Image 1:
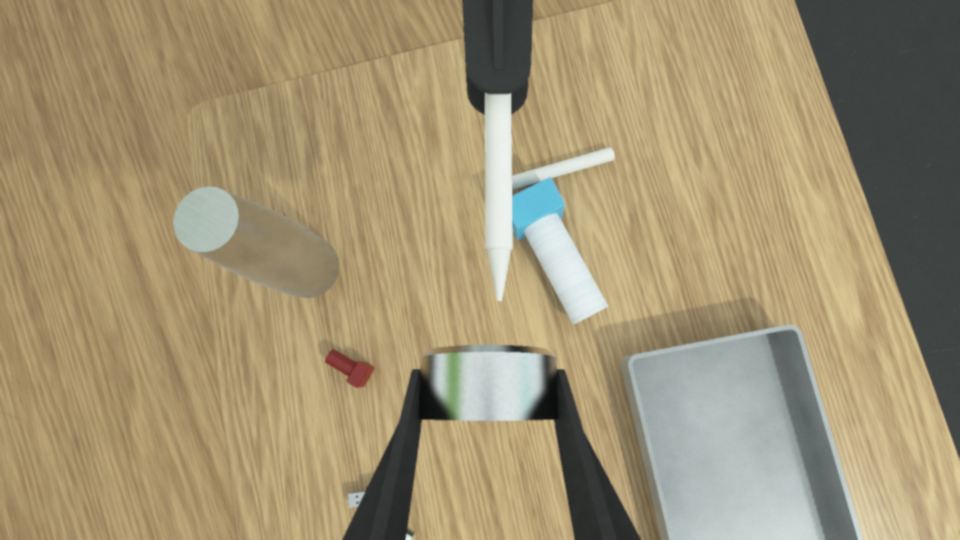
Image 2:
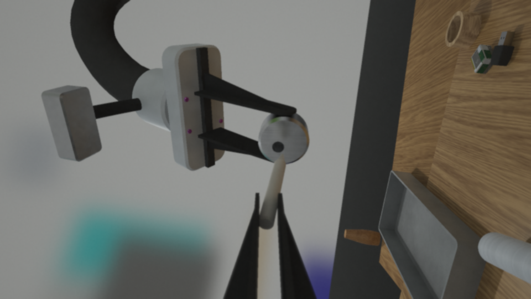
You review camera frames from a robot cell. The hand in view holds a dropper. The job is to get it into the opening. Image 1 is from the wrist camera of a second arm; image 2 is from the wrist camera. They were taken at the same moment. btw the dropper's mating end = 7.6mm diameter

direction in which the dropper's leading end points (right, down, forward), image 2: [0.15, -0.40, 0.90]
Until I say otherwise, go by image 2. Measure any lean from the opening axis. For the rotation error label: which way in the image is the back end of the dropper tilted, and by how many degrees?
Left, 5°
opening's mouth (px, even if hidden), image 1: (502, 349)
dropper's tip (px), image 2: (282, 154)
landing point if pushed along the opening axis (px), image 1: (499, 351)
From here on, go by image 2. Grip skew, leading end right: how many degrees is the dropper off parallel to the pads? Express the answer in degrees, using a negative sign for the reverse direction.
+9
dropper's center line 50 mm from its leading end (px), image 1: (498, 152)
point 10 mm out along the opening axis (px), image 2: (277, 152)
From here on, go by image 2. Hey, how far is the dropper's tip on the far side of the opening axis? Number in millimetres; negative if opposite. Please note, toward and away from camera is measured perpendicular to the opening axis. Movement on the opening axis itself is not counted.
-1.0
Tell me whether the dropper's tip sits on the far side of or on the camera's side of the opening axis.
camera's side
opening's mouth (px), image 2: (278, 147)
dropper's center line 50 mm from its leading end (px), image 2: (274, 187)
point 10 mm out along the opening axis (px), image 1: (502, 317)
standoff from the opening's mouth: 16.2 mm
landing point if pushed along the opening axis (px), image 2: (282, 146)
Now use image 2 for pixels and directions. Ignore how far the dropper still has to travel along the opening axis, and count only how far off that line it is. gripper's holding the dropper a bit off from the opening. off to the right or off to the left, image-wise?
to the right
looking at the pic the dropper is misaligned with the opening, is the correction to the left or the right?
to the left
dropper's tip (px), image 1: (499, 300)
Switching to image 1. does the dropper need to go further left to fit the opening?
no
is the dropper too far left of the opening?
yes
